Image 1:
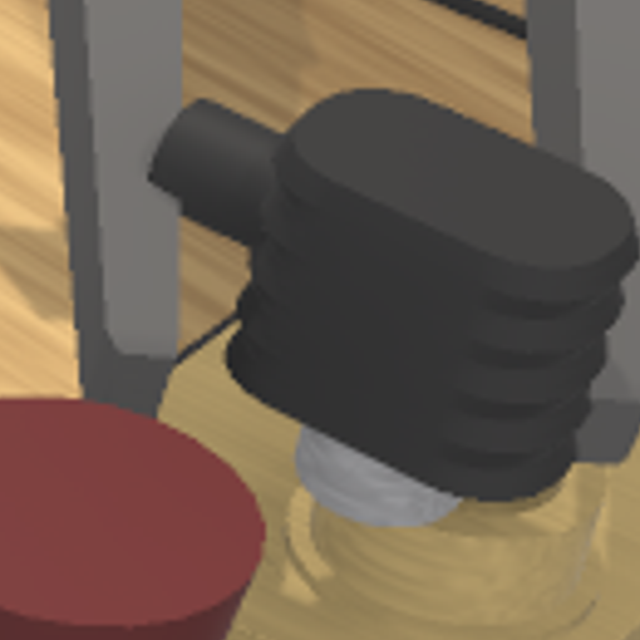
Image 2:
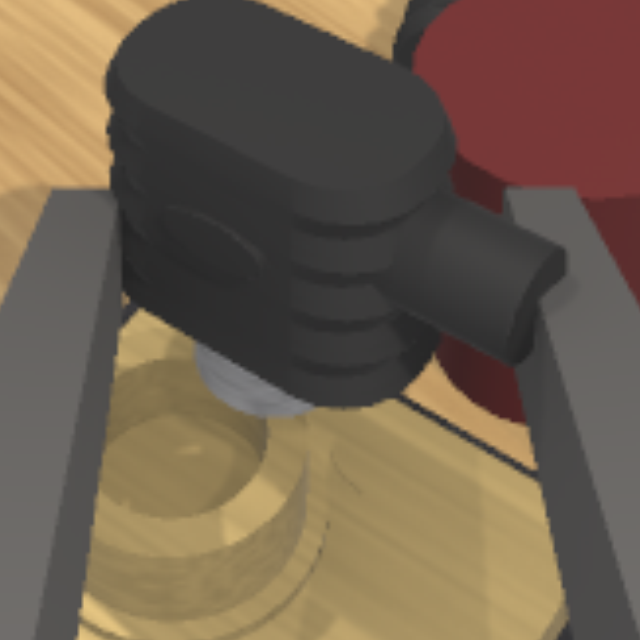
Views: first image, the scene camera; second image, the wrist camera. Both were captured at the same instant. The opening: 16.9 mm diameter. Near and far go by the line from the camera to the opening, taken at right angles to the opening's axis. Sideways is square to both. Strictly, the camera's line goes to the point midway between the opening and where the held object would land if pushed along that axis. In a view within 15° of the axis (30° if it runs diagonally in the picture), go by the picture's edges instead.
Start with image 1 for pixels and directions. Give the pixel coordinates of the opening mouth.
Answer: [468, 458]
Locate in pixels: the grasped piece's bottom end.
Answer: [378, 476]
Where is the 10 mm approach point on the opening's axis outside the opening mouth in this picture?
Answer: [493, 367]
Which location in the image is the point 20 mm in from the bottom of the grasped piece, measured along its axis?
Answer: [428, 295]
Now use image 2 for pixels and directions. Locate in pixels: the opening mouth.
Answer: [174, 434]
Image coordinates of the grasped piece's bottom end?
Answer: [274, 354]
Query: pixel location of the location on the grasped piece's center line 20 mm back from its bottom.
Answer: [276, 196]
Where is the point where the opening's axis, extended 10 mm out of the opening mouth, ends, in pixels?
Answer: [170, 362]
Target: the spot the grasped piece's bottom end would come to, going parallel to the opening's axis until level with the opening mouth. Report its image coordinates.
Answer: [274, 369]
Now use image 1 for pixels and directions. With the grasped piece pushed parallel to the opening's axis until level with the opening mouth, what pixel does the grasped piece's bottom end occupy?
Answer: [373, 495]
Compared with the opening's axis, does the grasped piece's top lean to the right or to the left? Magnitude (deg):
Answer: 0.4° right
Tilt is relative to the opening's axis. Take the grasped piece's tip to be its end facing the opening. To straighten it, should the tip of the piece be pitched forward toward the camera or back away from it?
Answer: The tip should be pitched forward toward the camera.
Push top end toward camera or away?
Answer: away
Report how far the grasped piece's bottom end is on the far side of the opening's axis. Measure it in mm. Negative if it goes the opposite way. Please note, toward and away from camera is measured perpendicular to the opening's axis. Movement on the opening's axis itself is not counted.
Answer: -9.1
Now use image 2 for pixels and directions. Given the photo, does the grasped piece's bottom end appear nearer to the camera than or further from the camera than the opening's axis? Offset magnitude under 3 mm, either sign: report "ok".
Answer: further
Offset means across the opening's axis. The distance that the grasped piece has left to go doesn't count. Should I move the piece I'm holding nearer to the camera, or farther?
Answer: I should move it nearer.
